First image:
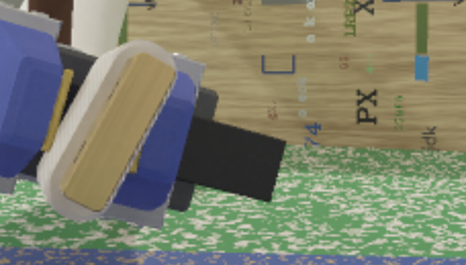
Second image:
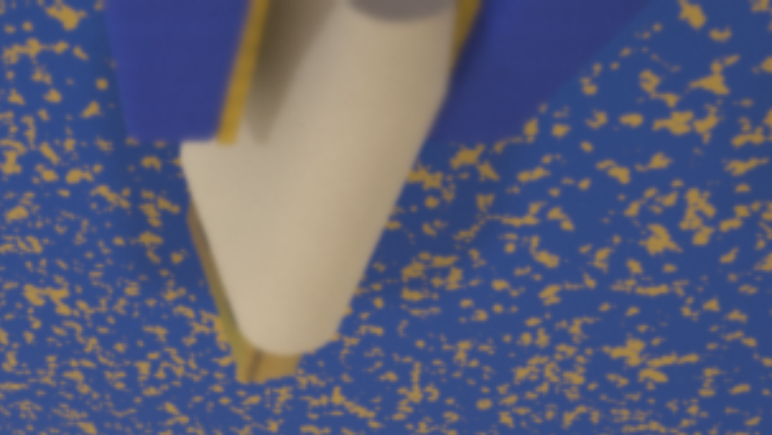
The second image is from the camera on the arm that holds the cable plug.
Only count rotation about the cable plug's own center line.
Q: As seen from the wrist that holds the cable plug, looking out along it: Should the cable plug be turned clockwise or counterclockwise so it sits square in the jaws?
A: Clockwise
